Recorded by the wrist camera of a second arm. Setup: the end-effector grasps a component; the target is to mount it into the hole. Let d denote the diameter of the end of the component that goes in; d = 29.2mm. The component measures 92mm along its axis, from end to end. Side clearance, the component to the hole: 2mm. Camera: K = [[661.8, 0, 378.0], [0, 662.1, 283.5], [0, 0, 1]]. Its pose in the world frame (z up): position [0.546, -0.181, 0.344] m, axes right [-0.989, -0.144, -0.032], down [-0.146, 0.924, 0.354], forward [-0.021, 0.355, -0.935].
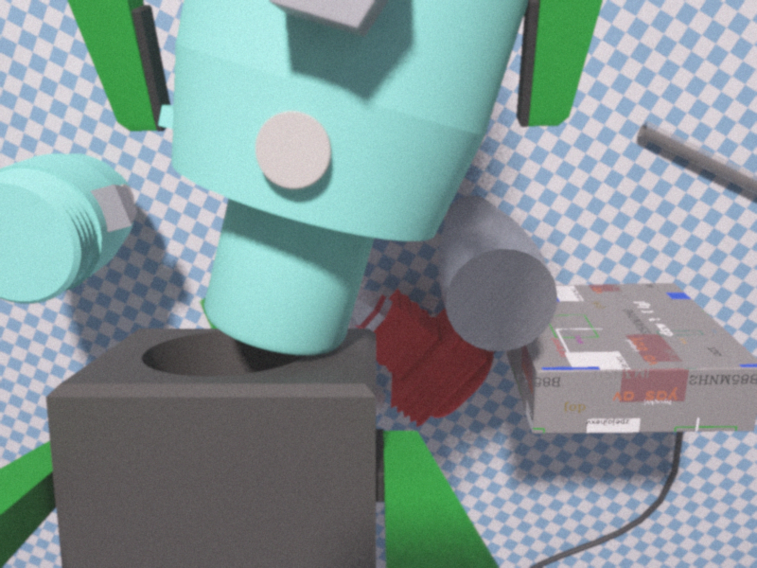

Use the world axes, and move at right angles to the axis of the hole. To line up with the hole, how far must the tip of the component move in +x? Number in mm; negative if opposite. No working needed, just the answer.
+9.6
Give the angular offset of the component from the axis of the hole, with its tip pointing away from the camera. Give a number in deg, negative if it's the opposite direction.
+8
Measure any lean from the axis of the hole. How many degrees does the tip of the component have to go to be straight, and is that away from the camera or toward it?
8°, toward the camera
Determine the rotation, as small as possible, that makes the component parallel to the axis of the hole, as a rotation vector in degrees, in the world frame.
[5, -2, 16]
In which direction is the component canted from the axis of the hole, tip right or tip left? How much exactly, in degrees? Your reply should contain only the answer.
left, 15°
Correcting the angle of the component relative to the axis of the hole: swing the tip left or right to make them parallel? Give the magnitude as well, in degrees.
right, 15°
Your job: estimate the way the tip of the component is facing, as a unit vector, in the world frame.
[0.13, 0.99, 0.10]
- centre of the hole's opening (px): (227, 350)
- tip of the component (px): (274, 324)
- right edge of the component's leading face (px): (339, 336)
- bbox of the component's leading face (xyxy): [206, 297, 340, 354]
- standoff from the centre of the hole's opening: 5.4 mm
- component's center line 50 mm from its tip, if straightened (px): (267, 69)
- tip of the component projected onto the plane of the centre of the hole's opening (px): (275, 349)
